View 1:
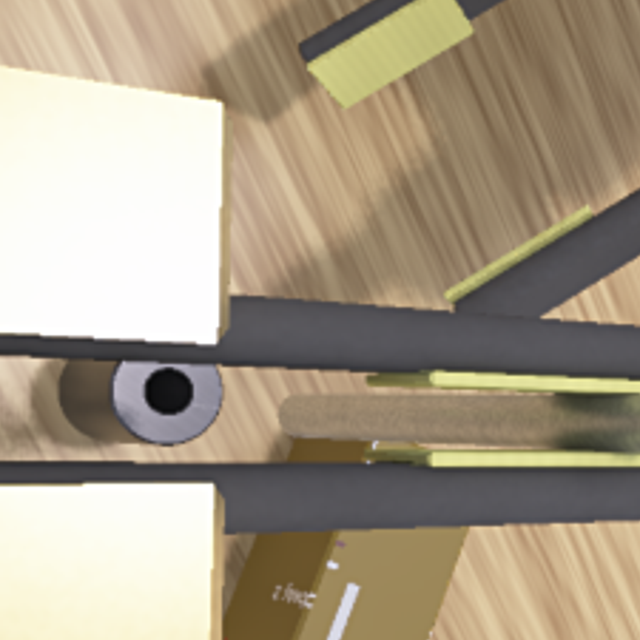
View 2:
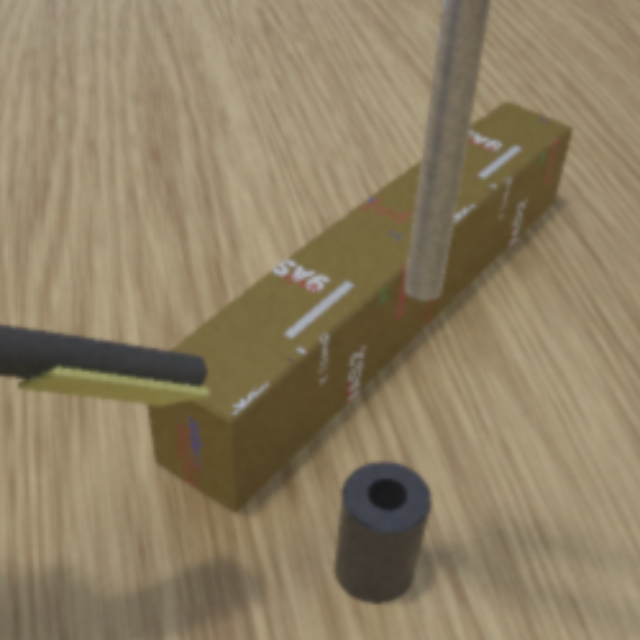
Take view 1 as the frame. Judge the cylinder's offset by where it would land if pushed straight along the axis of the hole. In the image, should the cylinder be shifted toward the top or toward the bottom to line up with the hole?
Toward the top

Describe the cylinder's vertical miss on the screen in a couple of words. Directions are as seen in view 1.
Too far down

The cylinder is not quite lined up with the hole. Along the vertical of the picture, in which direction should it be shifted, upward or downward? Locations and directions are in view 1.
Upward
